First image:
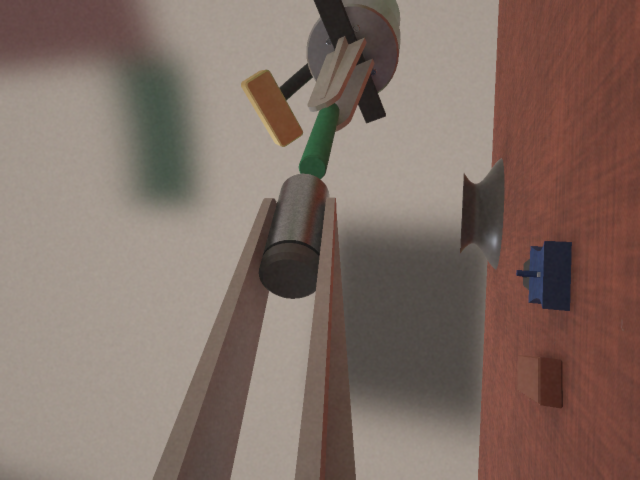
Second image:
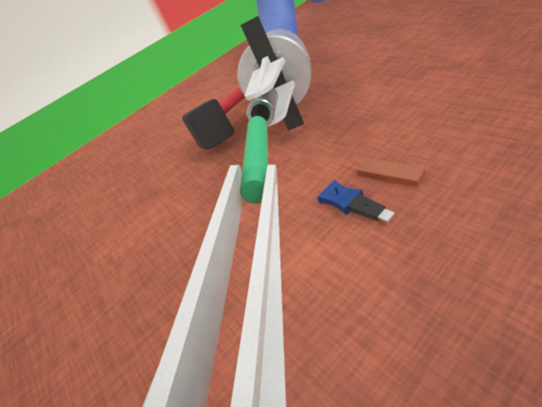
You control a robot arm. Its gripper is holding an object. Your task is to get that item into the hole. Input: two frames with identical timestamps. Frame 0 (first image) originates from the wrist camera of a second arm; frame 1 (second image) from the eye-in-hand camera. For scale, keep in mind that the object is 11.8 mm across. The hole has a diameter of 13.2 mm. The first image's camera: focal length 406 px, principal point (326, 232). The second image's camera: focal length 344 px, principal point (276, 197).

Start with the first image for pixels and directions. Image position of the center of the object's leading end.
(312, 168)
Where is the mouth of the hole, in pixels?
(304, 194)
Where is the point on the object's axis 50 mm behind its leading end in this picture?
(324, 130)
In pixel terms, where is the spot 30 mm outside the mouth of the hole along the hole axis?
(311, 158)
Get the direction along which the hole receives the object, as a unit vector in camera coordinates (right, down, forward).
[-0.05, 0.60, -0.80]
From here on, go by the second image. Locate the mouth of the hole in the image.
(260, 113)
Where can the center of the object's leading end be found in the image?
(257, 125)
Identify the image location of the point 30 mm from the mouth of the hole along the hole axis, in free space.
(255, 128)
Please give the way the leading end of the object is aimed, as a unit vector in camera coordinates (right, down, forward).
[-0.03, -0.50, 0.87]
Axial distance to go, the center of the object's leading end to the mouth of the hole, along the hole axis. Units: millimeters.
20 mm
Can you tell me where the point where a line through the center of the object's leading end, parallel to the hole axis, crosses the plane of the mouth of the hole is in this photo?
(260, 116)
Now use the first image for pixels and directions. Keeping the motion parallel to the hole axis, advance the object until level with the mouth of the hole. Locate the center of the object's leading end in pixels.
(308, 193)
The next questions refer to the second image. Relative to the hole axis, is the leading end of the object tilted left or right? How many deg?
Left, 4.9°
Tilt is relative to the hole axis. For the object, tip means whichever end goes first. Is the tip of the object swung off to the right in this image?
No.
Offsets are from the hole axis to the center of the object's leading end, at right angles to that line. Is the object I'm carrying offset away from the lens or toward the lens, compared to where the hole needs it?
It's offset away from the lens.
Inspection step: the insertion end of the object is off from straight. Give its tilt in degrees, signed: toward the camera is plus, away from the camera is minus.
-1.7°
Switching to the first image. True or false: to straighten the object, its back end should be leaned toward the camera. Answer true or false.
true
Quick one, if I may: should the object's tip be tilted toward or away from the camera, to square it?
Away
